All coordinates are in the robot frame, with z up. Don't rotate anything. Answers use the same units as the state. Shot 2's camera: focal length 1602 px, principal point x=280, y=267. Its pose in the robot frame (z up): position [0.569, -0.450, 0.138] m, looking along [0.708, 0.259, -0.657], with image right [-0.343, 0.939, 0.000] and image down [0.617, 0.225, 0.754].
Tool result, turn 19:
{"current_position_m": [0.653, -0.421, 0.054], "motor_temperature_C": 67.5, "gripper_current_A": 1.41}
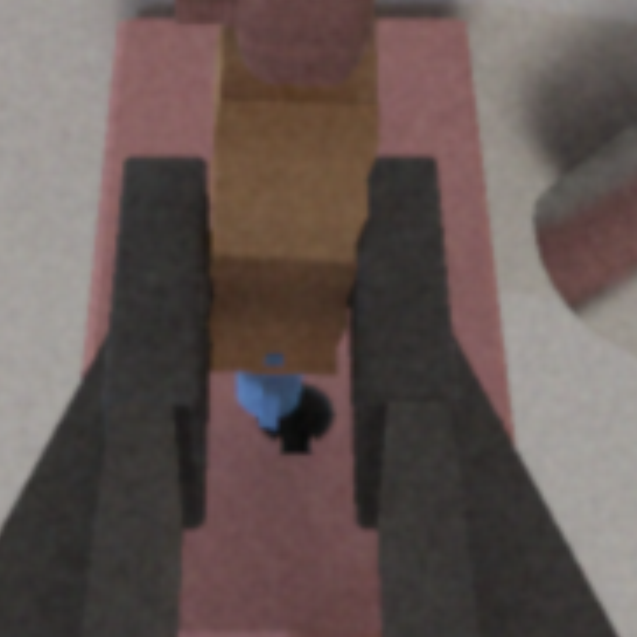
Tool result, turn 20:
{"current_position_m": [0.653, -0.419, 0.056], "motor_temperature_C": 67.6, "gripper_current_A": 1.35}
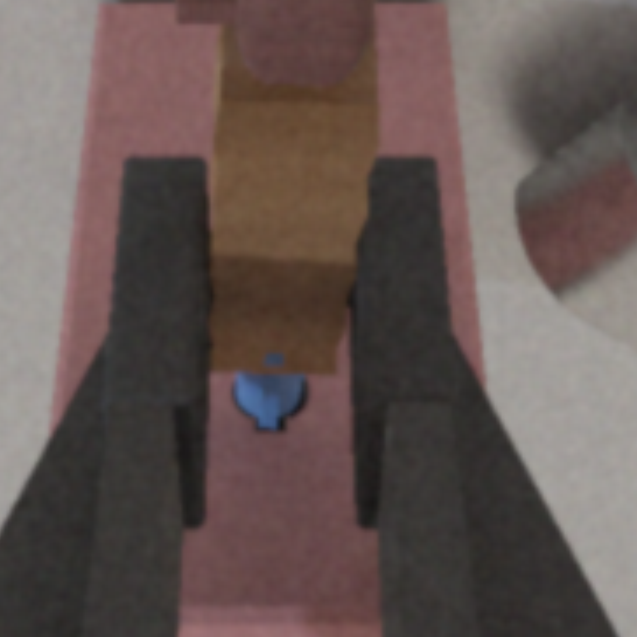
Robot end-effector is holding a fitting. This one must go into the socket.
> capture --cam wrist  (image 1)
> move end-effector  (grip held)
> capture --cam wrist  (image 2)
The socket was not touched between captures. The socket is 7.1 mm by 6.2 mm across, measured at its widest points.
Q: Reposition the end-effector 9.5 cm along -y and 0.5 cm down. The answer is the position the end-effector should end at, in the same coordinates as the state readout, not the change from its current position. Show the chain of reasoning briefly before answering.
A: Now at [0.653, -0.419, 0.056]
Move by [0.000, -0.095, -0.005]
x: 0.653 + 0.000 = 0.653
y: -0.419 - 0.095 = -0.514
z: 0.056 - 0.005 = 0.051
Answer: [0.653, -0.514, 0.051]
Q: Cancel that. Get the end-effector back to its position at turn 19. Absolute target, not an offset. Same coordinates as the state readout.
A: [0.653, -0.421, 0.054]
